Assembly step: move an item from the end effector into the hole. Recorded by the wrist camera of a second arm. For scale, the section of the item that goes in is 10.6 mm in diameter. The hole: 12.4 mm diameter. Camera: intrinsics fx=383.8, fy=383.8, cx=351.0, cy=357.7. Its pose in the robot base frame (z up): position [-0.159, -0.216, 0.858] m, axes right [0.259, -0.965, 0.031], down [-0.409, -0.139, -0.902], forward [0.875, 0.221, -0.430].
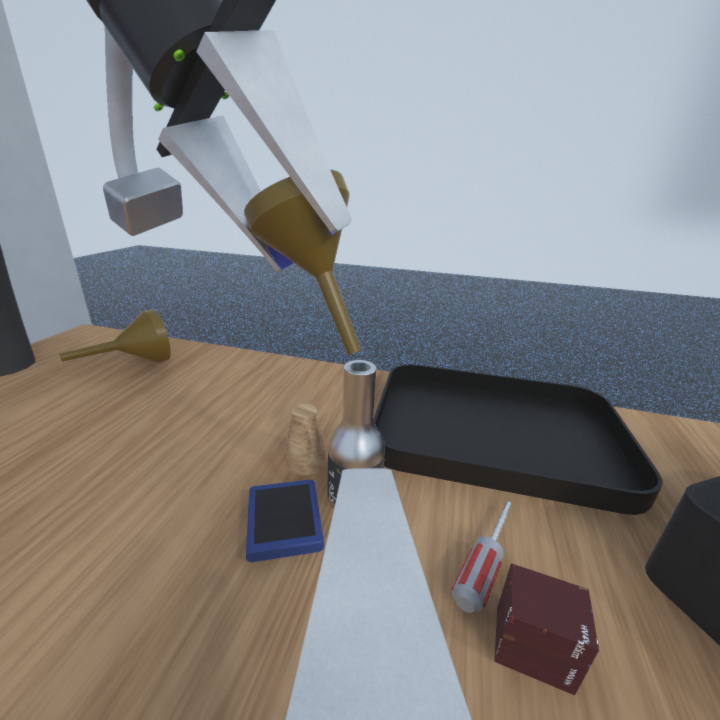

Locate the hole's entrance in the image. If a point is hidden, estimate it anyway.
[360, 366]
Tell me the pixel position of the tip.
[354, 352]
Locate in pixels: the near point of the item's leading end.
[353, 353]
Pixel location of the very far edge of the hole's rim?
[360, 362]
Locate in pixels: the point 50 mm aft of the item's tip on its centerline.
[323, 272]
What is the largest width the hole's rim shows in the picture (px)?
21 px
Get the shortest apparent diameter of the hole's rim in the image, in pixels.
9 px
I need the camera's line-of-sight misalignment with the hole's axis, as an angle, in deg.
63°
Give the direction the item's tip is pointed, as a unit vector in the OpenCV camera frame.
[0.36, 0.93, 0.08]
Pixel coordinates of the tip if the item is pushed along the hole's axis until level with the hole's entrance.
[354, 363]
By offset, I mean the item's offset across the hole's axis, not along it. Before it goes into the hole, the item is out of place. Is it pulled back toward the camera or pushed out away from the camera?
Pushed out
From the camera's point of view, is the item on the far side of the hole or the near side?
The far side
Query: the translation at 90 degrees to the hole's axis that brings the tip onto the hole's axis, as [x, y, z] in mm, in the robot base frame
[-3.2, -4.5, 0.0]
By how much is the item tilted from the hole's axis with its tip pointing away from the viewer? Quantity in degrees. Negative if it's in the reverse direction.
-20
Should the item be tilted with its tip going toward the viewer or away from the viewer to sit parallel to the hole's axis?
Away
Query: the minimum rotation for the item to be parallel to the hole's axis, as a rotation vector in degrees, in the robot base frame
[28, -13, 0]
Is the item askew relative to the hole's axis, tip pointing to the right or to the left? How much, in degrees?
Right, 24°
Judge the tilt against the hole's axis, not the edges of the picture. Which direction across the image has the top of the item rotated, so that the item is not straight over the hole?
Left
